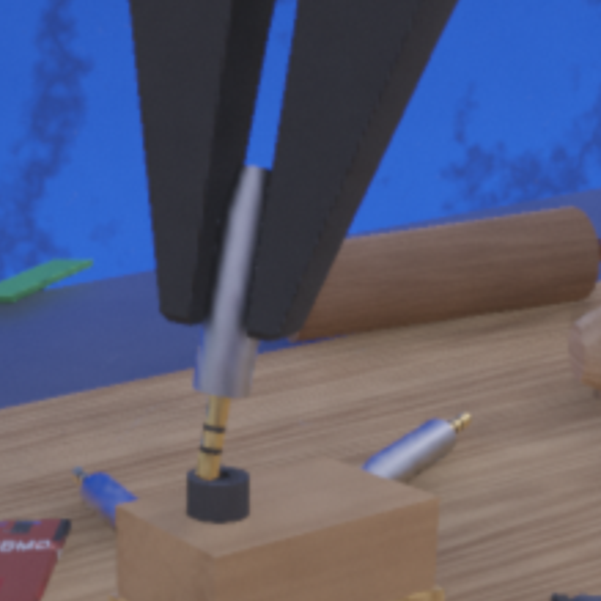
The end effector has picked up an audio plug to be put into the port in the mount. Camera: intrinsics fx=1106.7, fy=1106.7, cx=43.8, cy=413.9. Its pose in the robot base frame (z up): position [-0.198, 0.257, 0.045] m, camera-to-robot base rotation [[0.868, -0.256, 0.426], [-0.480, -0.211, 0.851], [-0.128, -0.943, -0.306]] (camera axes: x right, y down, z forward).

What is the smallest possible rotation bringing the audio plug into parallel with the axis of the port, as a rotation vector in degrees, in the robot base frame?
[-3, -9, 0]

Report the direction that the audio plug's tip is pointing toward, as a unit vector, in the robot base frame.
[-0.26, 0.06, -0.96]

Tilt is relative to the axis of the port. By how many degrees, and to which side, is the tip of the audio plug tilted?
9° to the left

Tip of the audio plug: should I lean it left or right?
Right.

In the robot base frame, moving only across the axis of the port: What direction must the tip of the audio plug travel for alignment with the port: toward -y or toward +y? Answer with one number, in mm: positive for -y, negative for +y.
-9

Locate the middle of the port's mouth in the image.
x=217, y=475

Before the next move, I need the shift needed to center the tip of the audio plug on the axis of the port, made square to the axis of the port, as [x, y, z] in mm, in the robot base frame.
[9.3, 9.2, -1.0]

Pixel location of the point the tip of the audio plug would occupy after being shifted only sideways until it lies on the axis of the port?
x=217, y=452

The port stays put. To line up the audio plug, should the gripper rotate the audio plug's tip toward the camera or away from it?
Rotate the tip 3° away from the camera.

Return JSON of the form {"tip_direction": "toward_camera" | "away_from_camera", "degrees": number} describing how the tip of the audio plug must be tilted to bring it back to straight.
{"tip_direction": "away_from_camera", "degrees": 3}

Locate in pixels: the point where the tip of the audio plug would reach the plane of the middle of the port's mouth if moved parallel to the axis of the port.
x=206, y=501

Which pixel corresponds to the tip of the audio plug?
x=206, y=477

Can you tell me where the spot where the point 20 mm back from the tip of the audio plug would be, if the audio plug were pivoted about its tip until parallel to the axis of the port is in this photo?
x=206, y=352

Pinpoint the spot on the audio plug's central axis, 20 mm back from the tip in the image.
x=227, y=352

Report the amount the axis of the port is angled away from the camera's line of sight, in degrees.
72

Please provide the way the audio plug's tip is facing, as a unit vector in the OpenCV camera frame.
[-0.13, 0.96, 0.23]

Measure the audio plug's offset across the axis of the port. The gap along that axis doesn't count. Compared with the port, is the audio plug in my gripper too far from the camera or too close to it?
It's too close to the camera.

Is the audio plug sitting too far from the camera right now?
No

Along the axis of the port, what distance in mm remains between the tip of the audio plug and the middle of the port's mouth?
4 mm
